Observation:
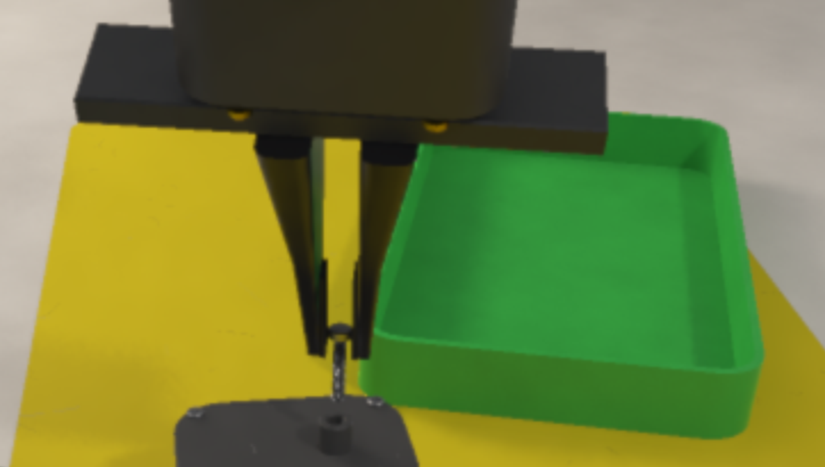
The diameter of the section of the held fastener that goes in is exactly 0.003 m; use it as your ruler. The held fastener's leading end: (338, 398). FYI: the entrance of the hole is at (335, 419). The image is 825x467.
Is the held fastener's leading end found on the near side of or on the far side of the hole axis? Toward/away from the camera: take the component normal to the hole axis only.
Far side
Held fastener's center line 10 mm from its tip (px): (339, 359)
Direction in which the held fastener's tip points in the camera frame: [-0.01, 0.84, 0.55]
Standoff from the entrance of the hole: 3.7 mm
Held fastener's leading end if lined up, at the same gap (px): (335, 405)
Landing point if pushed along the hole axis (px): (337, 412)
